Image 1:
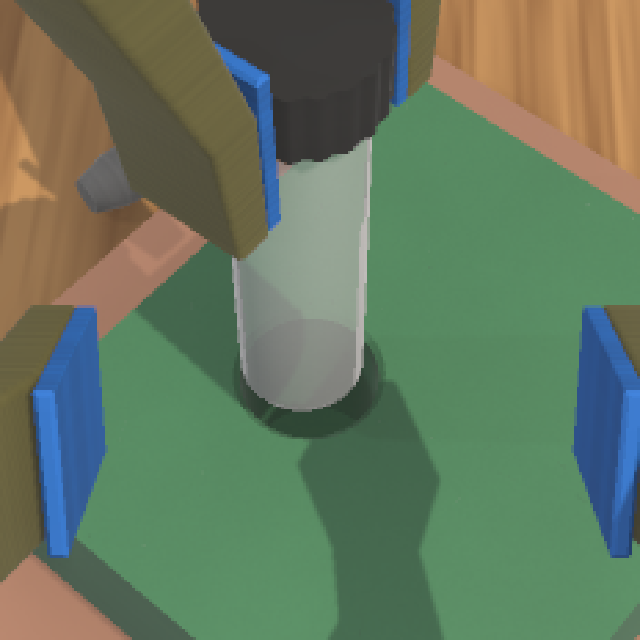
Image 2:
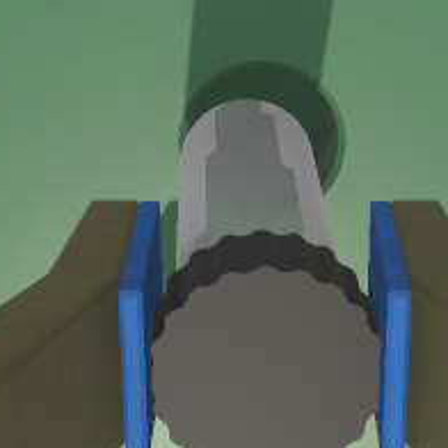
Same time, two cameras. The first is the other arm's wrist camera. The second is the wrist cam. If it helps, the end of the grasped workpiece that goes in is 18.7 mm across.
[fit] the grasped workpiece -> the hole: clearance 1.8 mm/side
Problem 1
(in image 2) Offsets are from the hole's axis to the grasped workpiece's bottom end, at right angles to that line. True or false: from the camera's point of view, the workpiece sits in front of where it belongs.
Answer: False
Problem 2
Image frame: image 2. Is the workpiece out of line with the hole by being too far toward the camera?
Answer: No
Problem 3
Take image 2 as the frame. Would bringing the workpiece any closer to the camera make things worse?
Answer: No
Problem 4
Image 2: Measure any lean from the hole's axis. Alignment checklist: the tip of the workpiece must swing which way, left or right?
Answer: right
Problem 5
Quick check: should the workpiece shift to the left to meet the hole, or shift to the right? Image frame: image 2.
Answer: It should shift to the right.
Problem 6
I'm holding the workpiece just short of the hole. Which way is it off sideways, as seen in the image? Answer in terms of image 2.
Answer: Left.
